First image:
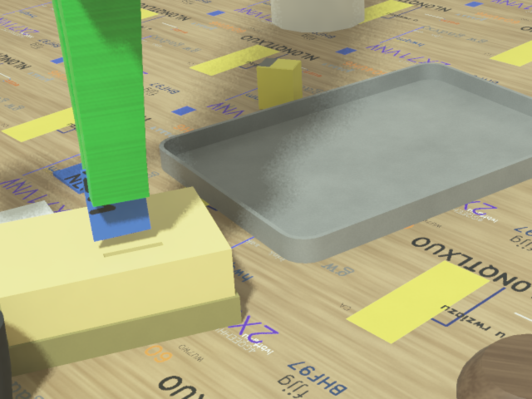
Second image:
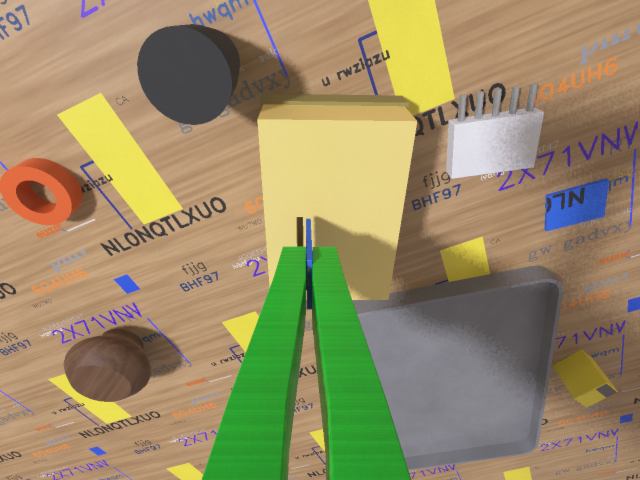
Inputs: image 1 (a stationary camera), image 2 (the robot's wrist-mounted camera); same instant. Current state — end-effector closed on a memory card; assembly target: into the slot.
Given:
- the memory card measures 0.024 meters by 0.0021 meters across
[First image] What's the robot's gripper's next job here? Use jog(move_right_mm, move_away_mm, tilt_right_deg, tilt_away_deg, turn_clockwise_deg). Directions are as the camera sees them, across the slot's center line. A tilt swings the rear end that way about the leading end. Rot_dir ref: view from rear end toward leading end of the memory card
jog(3.7, -3.4, 2, -1, 0)
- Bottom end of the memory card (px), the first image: (122, 234)
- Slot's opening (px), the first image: (133, 249)
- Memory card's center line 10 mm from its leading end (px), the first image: (118, 213)
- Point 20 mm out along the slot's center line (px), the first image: (127, 206)
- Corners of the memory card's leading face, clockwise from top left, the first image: (93, 240), (150, 227), (151, 229), (94, 242)
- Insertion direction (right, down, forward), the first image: [0.05, 0.89, 0.46]
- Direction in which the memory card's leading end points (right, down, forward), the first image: [0.09, 0.89, 0.45]
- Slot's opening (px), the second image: (300, 240)
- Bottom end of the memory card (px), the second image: (308, 241)
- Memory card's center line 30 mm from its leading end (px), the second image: (309, 282)
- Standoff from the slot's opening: 5.9 mm
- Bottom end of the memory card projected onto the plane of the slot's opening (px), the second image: (308, 234)
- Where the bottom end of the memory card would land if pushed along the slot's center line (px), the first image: (124, 246)
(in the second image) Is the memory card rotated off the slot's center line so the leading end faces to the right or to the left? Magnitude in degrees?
Left, 1°
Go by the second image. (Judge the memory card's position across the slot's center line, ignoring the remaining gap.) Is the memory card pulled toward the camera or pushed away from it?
pulled
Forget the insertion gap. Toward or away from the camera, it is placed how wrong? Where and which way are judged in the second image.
Too much toward the camera
